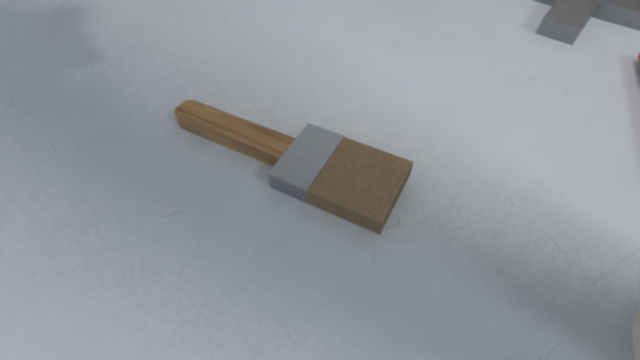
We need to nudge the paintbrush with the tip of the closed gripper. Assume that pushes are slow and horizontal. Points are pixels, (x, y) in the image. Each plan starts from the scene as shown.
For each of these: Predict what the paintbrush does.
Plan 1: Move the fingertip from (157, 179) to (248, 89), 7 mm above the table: It slides, and turns clockwise by about 35° (seen from above).
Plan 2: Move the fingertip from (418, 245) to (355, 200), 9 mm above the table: It slides along with almost no turn.
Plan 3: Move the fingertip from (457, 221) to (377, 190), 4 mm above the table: It slides along with almost no turn.
